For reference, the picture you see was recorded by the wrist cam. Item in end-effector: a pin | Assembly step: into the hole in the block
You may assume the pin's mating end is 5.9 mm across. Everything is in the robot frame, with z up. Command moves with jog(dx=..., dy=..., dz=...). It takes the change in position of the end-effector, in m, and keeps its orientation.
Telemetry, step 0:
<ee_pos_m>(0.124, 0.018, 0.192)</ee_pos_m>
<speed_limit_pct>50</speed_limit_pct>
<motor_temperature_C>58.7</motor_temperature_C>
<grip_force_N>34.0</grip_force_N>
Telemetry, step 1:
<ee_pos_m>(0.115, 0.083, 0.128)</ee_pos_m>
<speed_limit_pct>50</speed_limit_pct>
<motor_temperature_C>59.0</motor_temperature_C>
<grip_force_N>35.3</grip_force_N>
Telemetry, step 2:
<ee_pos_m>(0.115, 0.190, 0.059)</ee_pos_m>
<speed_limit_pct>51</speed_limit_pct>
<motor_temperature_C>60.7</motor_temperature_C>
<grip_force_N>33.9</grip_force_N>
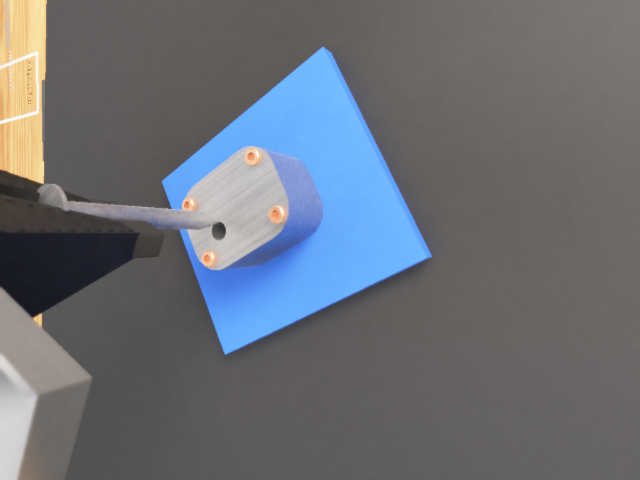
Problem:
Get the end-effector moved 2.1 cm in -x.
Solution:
jog(dx=-0.021, dy=0.000, dz=0.000)
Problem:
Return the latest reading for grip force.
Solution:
33.9 N
